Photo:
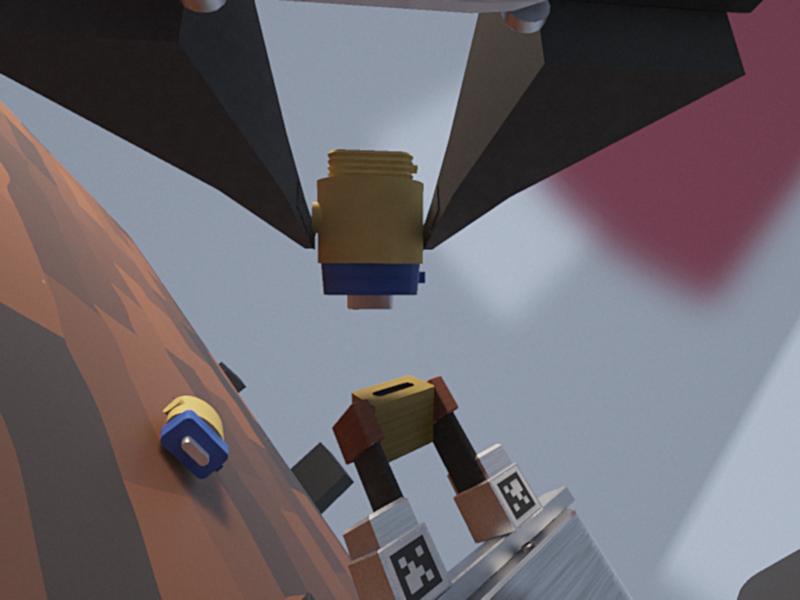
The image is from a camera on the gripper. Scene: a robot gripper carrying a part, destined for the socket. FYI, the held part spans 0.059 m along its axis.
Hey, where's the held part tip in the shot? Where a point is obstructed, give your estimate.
(370, 309)
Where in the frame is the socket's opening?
(393, 388)
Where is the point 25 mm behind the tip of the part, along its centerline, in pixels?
(370, 245)
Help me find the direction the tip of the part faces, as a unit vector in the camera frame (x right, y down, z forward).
[-0.01, 1.00, 0.08]
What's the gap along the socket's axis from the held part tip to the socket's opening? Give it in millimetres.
29 mm
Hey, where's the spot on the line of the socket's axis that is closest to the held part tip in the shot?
(394, 313)
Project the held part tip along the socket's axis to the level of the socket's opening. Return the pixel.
(371, 379)
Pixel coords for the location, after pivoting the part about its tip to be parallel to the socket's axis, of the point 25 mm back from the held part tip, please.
(370, 244)
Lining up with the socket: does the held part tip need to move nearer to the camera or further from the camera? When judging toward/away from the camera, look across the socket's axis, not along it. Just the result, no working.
nearer
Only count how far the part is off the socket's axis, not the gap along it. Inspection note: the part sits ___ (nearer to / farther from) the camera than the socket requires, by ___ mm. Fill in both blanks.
Farther from, 10 mm
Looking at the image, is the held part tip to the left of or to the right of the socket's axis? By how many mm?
9 mm left
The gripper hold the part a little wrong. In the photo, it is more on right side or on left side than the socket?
Left side
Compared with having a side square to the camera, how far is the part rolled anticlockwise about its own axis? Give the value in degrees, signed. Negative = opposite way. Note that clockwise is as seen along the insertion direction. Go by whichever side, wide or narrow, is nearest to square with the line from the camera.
0
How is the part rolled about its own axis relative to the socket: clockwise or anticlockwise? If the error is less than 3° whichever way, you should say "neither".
clockwise
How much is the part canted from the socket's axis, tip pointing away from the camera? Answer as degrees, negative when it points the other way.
-4
